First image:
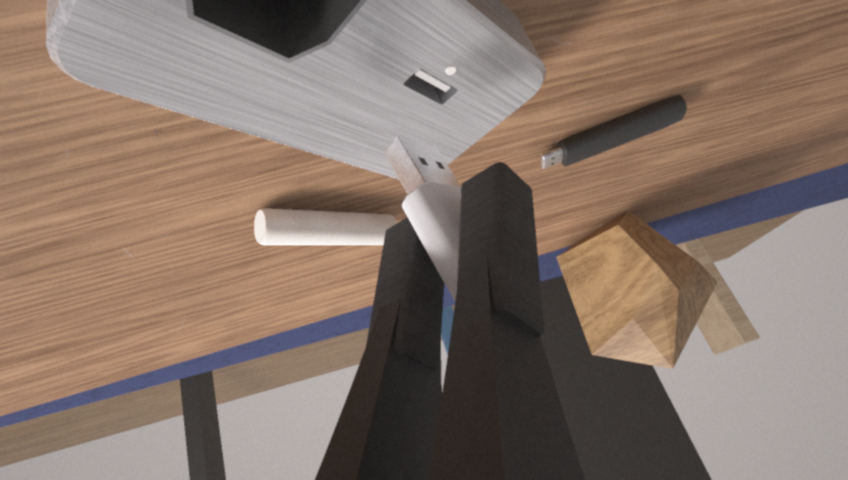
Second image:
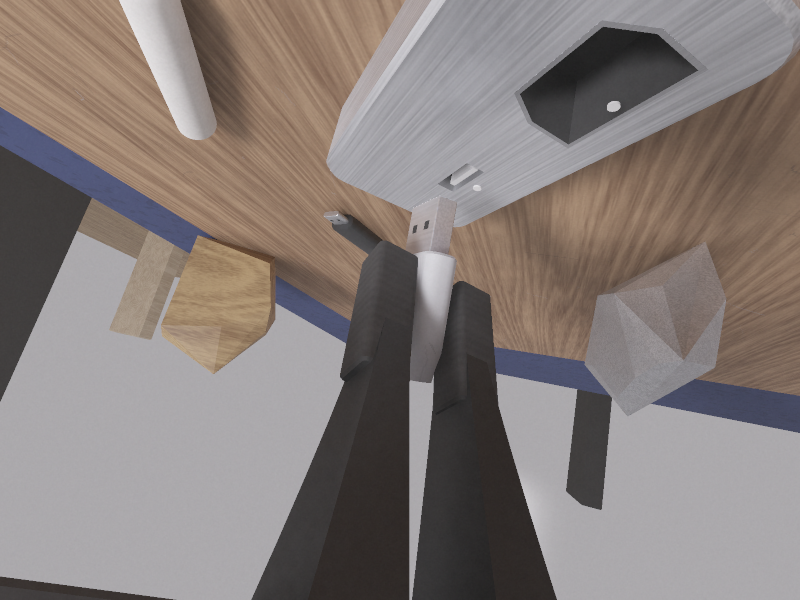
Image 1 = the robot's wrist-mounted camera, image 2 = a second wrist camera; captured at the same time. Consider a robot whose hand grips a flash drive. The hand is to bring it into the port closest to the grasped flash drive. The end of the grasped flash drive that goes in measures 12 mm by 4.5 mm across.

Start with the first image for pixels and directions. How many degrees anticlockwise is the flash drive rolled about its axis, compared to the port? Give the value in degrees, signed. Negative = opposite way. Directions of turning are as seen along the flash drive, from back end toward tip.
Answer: 0
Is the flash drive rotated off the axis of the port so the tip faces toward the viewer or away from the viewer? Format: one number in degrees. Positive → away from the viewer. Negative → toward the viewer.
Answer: -3
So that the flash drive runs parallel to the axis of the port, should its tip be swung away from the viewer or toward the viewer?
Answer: Away
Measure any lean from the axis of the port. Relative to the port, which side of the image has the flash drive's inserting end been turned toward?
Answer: Left
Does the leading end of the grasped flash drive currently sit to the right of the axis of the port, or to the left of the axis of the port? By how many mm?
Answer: 8 mm left
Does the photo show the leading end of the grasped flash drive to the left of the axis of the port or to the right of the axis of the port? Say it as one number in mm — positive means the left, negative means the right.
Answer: 8
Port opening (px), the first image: (431, 87)
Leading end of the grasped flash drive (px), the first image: (410, 148)
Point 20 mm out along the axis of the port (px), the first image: (465, 166)
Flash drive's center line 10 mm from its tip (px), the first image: (434, 188)
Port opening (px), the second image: (459, 178)
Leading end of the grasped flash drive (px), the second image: (434, 204)
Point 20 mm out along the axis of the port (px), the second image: (443, 255)
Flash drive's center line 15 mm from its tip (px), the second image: (422, 272)
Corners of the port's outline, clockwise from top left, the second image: (437, 184), (466, 163), (484, 172), (453, 191)
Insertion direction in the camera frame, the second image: [0.22, -0.95, 0.24]
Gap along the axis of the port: 12 mm
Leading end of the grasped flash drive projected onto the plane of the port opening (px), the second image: (444, 157)
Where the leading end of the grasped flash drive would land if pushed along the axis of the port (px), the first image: (393, 103)
